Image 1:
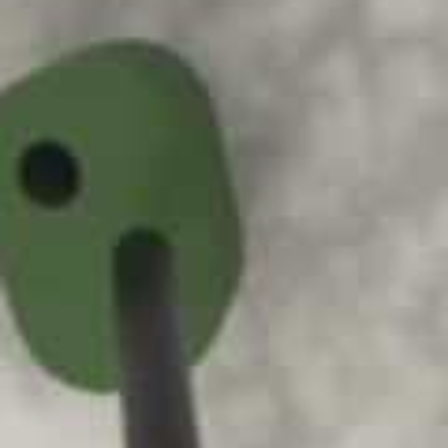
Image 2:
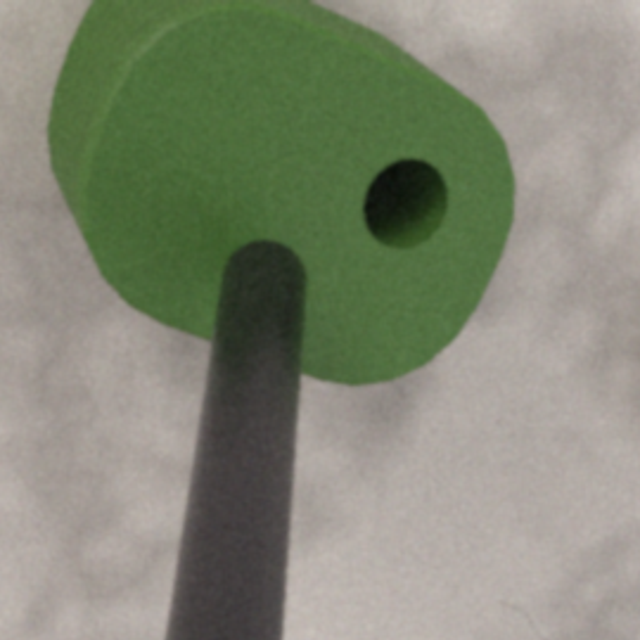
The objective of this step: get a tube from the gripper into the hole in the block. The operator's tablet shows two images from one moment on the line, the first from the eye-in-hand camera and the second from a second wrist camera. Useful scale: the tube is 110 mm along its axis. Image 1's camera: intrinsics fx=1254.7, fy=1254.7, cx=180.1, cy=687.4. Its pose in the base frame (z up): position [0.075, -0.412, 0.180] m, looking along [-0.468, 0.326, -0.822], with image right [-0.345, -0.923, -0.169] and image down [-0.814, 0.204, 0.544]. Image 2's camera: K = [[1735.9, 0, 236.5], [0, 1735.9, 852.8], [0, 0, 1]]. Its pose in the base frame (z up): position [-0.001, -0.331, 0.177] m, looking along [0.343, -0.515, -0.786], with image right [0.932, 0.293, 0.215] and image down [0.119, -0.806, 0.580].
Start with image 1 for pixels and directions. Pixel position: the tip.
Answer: [142, 258]
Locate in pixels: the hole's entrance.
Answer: [48, 175]
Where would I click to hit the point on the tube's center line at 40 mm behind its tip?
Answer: [160, 433]
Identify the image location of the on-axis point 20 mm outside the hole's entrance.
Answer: [1, 214]
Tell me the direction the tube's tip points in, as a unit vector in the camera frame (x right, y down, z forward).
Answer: [-0.07, -0.68, 0.73]
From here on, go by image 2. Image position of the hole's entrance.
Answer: [405, 204]
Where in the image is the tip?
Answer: [264, 282]
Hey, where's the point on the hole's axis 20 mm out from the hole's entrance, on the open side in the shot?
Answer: [477, 275]
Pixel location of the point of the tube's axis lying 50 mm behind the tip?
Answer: [229, 591]
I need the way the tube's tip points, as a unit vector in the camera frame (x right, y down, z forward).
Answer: [0.06, -0.66, 0.75]
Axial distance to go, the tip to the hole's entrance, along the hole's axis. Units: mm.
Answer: 4.3 mm
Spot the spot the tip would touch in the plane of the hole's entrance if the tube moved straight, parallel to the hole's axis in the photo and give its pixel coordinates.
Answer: [253, 267]
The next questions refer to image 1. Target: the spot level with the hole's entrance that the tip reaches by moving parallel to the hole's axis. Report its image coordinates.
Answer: [149, 249]
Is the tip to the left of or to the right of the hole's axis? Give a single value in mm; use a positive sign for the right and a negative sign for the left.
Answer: 12.3
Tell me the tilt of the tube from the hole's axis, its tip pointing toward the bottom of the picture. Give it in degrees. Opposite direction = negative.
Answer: -9.3
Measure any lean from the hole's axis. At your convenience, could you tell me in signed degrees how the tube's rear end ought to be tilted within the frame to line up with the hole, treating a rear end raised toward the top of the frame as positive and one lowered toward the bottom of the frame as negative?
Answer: +9.3°
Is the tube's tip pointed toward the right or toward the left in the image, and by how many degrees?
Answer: Toward the left, 13.5°
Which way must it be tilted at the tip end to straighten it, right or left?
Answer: right
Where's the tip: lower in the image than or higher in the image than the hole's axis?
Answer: Lower
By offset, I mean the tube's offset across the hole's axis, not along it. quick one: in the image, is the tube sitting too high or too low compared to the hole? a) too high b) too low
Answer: b
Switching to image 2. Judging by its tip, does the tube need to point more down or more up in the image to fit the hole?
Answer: down
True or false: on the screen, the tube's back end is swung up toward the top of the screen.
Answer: False
